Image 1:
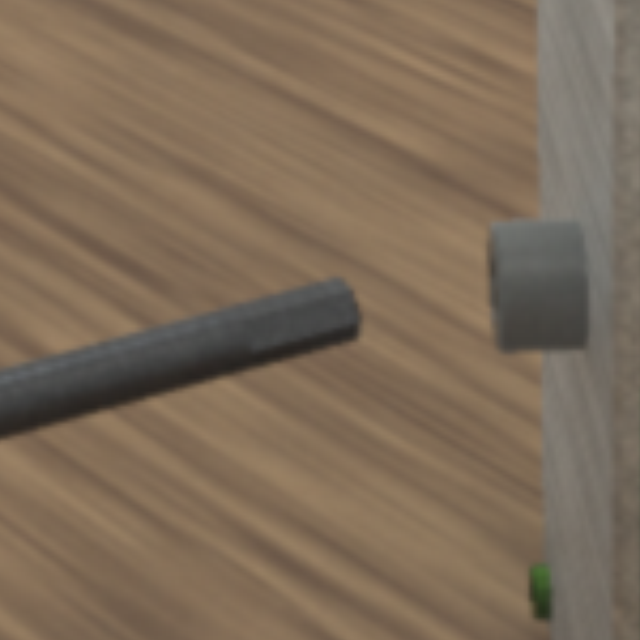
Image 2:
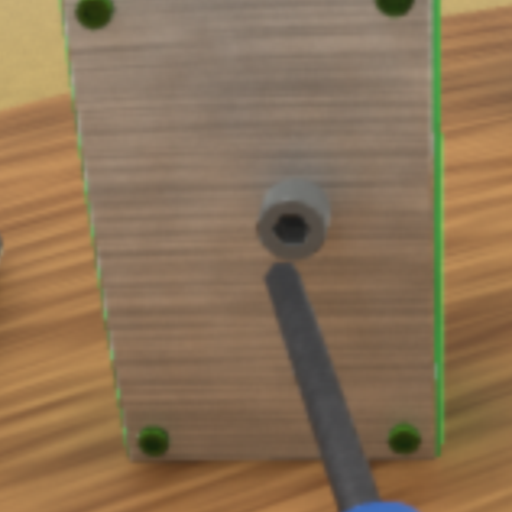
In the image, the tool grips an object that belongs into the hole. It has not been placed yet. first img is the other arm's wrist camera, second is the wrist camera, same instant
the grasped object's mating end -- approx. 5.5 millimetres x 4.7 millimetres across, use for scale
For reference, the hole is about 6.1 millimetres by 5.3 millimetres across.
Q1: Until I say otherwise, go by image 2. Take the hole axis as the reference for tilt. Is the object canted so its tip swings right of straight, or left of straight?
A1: Left

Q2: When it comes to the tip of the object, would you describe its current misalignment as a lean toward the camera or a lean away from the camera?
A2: Toward

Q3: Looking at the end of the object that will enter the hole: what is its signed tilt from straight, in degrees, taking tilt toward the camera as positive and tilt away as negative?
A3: 3°

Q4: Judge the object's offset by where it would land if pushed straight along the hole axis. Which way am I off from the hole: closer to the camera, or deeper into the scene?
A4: Deeper into the scene.

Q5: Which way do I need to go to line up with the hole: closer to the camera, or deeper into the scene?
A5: Closer to the camera.

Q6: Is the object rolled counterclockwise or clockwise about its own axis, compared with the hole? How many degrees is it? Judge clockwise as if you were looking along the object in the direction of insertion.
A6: clockwise, 6 degrees
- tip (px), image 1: [352, 307]
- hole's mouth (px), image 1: [493, 287]
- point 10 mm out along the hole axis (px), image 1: [375, 291]
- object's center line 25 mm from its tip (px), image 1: [68, 386]
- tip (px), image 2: [281, 274]
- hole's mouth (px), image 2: [291, 230]
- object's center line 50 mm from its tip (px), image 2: [359, 504]
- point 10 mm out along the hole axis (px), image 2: [284, 259]
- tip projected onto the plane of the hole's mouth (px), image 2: [289, 238]
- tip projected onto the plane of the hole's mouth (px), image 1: [493, 302]
